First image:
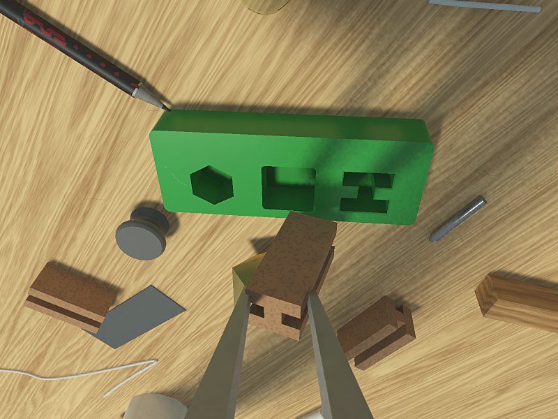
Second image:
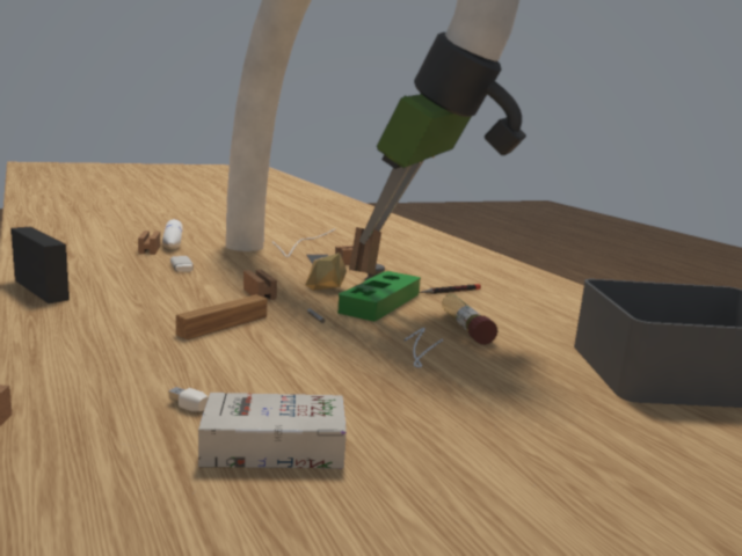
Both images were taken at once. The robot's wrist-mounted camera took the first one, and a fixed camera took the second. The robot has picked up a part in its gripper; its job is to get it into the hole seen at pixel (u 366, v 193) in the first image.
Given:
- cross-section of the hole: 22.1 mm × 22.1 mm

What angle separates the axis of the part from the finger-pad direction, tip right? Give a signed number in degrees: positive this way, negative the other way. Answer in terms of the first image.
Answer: +22

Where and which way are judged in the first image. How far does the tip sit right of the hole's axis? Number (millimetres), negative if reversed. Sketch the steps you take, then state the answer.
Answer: Tip at (312, 234), hole at (366, 193)
Gap along the axis ≈ 13.7 mm
Pushed straight in, it lands at (313, 215)
Its miss has a component of 53.5 px left
Scale that way ≈ 2.16 px/mm
Offset = 53.5 / 2.16 = 24.8 mm
So: -24.8

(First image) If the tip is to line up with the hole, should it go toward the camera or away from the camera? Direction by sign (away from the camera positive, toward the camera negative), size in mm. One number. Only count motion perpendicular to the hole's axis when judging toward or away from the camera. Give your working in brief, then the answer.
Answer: The first image: tip at (312, 234), hole at (366, 193)
The second image: tip at (361, 272), hole at (363, 291)
Let g be the gap along the axis, d the offset away from the first image's camera, and s the offset to the right in the first image
s ≈ -24.8 mm
In the first image it looks 15.6 mm out along the axis: 0.6 g + 0.8 d + 0.08 s = 15.6
In the second image it looks 21.0 mm out along the axis: 0.96 g + 0.1 d - 0.27 s = 21.0
Solving: g = 13.7 mm, d = 11.7 mm
So: -11.7

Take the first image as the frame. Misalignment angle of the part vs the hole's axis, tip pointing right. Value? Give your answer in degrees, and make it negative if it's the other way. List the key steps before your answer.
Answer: Tip at (312, 234)
30 mm back along its center line: (289, 282)
If it were straight, that would be at (310, 284)
The difference has a component of 21.2 px left
At about 2.47 px/mm, that's 21.2 / 2.47 = 8.6 mm
Its back end leans asin(8.6 / 30) = 17° that way, so its tip points right
So: +17
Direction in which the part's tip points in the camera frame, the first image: [0.37, -0.61, 0.70]
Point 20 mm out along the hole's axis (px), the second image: (364, 273)
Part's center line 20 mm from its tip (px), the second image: (364, 254)
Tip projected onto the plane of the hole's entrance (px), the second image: (361, 284)
